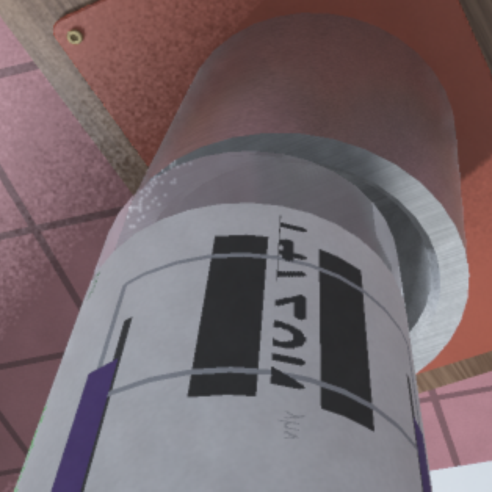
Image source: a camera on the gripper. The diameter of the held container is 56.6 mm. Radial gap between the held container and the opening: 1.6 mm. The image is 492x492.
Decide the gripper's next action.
Swing the held container's back end 6 degrees to the left and 3 degrees away from the viewer, pivoting on its leading end. Move the held container 8.3 mm to the right and 11.0 mm away from the viewer. Then push it straight in.
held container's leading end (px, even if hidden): x=254, y=269
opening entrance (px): x=292, y=283
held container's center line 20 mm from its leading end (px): x=247, y=341
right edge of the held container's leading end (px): x=383, y=286
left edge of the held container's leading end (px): x=116, y=252
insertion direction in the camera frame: [0.01, -0.50, 0.87]
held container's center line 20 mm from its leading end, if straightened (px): x=235, y=344
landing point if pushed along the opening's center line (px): x=262, y=236
